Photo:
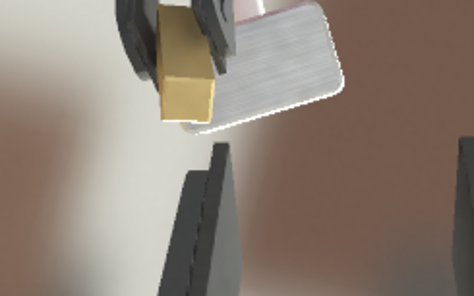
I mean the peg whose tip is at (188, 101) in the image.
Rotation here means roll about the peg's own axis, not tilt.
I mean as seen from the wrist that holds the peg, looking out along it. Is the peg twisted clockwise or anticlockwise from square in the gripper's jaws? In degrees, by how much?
Anticlockwise, 24 deg
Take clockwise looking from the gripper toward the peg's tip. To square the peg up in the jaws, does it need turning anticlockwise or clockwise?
Clockwise
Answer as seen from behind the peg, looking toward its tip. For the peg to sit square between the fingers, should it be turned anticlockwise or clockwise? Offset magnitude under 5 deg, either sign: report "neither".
Clockwise
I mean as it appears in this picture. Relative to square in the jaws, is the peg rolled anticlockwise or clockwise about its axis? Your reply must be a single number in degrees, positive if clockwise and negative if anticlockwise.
24
